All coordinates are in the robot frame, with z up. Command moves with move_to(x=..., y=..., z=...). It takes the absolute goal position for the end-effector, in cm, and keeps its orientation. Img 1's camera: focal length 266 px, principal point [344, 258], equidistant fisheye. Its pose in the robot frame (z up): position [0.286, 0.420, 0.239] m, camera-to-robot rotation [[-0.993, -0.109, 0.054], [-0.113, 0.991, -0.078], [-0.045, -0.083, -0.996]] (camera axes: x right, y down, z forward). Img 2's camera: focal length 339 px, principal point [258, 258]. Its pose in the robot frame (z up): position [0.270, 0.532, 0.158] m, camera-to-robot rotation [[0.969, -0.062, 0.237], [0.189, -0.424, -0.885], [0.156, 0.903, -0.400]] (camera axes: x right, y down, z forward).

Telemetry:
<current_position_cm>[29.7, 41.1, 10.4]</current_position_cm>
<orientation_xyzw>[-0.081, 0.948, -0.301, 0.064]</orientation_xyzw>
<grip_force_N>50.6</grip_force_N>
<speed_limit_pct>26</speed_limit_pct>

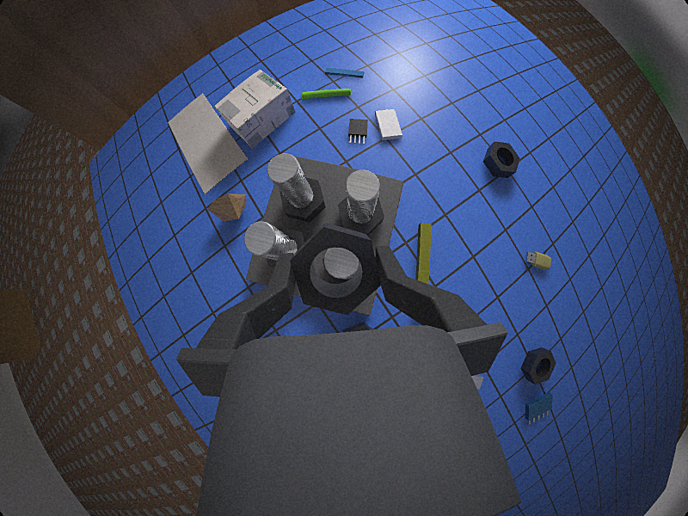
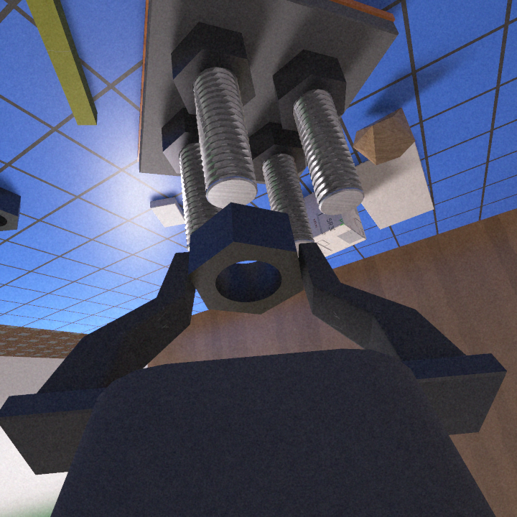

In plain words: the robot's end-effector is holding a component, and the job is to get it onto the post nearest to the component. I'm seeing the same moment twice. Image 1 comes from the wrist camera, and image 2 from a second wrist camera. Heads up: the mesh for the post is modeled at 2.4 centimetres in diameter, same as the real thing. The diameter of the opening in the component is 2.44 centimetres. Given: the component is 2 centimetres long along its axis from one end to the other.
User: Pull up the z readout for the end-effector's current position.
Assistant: 10.4 cm
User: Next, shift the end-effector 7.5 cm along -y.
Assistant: move_to(x=29.7, y=33.6, z=10.4)
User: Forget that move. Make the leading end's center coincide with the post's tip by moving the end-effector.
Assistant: move_to(x=29.5, y=40.8, z=7.8)
